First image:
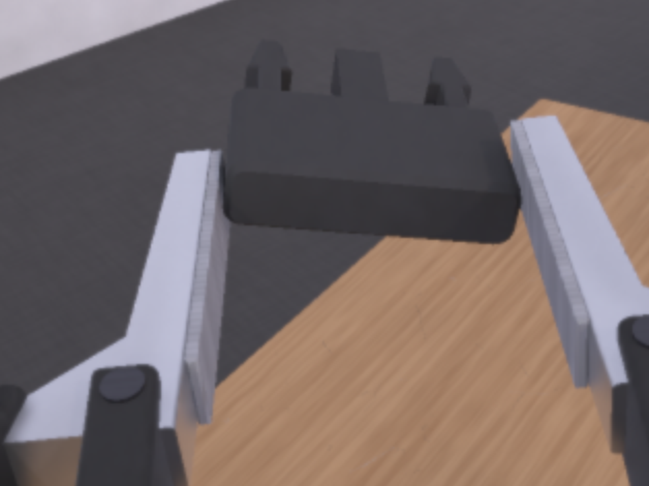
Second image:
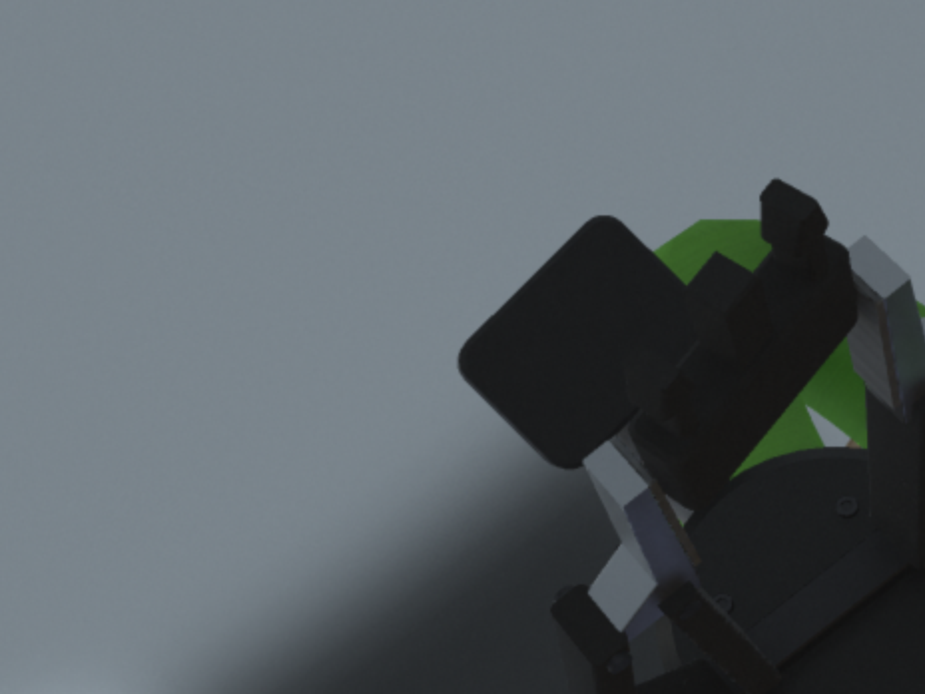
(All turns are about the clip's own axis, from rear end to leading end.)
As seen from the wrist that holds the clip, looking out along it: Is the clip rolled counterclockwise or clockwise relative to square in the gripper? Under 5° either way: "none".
Clockwise

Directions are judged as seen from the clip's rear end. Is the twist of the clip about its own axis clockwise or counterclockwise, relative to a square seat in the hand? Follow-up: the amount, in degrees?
13° clockwise
